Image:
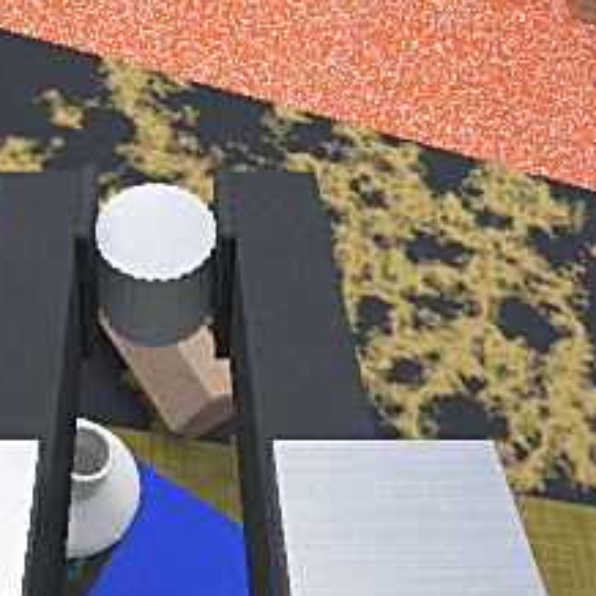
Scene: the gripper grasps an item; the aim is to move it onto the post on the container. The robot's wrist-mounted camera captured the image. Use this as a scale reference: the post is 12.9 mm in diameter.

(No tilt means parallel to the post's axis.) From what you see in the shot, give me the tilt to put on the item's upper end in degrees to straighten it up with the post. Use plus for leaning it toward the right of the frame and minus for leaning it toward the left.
13°

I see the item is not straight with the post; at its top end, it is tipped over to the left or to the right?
It is tipped to the left.

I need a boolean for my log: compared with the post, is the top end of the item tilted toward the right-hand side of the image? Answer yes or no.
no

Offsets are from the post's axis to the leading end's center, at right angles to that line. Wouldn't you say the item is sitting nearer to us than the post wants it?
No

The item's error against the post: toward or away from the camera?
Away

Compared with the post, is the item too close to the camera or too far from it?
Too far

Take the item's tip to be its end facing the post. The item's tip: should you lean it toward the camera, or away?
toward
